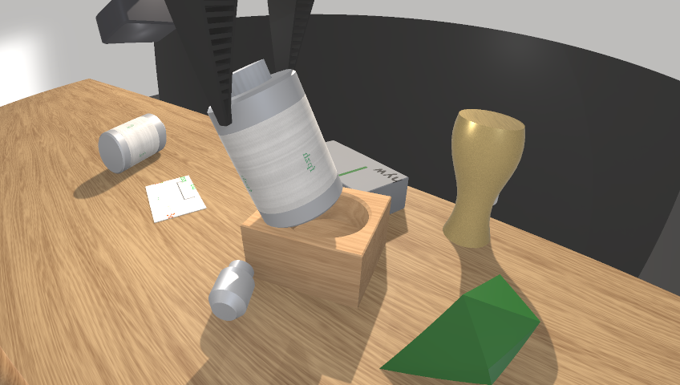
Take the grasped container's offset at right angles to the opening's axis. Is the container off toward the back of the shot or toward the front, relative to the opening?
Toward the front

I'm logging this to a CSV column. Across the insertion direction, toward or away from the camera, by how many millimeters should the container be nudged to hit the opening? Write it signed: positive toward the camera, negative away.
-7

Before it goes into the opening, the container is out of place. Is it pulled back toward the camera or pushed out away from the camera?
Pulled back

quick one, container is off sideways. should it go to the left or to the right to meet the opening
to the right

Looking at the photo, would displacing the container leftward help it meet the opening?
No

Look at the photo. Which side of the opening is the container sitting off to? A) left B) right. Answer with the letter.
A

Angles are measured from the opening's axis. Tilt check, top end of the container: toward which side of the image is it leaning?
Left

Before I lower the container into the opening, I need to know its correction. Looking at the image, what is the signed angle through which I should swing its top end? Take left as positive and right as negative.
-22°
